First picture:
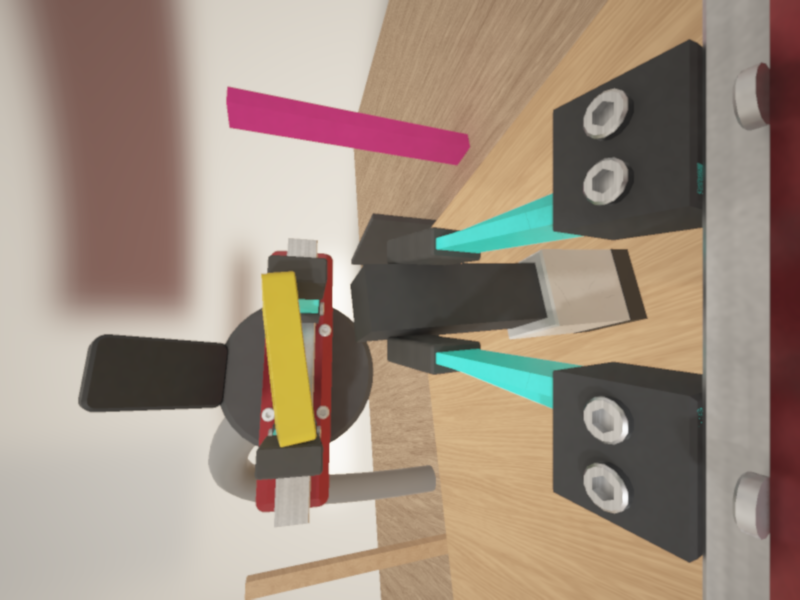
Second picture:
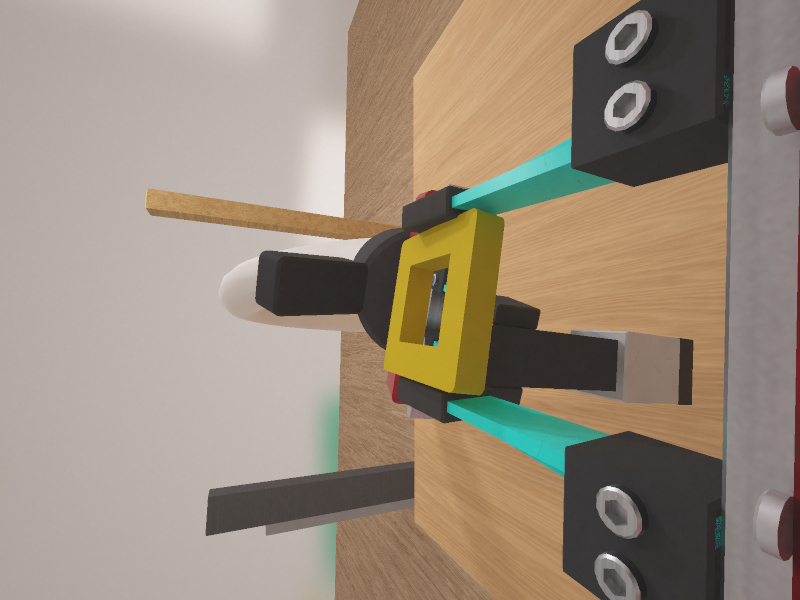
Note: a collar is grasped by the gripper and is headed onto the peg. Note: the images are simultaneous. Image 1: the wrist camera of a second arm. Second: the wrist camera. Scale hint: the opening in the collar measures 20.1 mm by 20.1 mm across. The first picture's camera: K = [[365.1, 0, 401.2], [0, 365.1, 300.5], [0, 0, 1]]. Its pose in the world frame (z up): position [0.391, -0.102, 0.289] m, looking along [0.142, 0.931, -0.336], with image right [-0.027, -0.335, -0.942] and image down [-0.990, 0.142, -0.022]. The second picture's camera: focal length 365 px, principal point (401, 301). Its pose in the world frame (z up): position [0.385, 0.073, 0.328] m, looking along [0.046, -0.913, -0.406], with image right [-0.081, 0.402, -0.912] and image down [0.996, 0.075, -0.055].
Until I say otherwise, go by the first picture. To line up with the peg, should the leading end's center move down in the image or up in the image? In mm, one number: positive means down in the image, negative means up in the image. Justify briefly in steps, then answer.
Leading end at (298, 359), peg at (359, 305)
Gap along the axis ≈ 14.8 mm
Pushed straight on, it lands at (354, 354)
Its miss has a component of 48.0 px down in the image
Scale that way ≈ 3.83 px/mm
Offset = 48.0 / 3.83 = 12.5 mm
Answer: -12.5
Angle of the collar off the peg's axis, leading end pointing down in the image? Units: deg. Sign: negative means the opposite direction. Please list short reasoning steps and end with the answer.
Leading end at (298, 359)
10 mm back along its center line: (256, 366)
If it were straight, that would be at (256, 364)
The difference has a component of 2.3 px down in the image
At about 4.08 px/mm, that's 2.3 / 4.08 = 0.6 mm
Its tail end leans asin(0.6 / 10) = 3° that way, so its leading end points up in the image
Answer: -3
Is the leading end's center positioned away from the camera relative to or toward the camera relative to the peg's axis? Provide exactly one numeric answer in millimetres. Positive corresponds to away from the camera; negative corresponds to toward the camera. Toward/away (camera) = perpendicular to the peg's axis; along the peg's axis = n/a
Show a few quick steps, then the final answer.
The first picture: leading end at (298, 359), peg at (359, 305)
The second picture: leading end at (447, 306), peg at (469, 352)
Let g be the gap along the axis, d the offset away from the first picture's camera, and s the offset downward in the first picture
s ≈ 12.5 mm
In the first picture it looks 16.3 mm out along the axis: 0.97 g + 0.25 d - 0.02 s = 16.3
In the second picture it looks 5.8 mm out along the axis: 0.82 g - 0.56 d - 0.11 s = 5.8
Solving: g = 14.8 mm, d = 8.8 mm
Answer: 8.8
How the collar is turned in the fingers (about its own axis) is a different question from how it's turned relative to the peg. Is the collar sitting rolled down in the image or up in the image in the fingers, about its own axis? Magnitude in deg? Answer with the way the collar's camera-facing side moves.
3° up
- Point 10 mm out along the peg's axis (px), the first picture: (319, 307)
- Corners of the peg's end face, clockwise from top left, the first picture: (363, 264), (371, 331), (355, 342), (349, 284)
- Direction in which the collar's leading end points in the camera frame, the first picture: [0.92, -0.10, 0.37]
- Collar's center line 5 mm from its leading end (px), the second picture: (429, 302)
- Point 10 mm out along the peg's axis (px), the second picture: (438, 349)
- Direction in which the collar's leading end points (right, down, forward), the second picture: [0.90, 0.18, 0.39]
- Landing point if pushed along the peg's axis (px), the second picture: (496, 313)
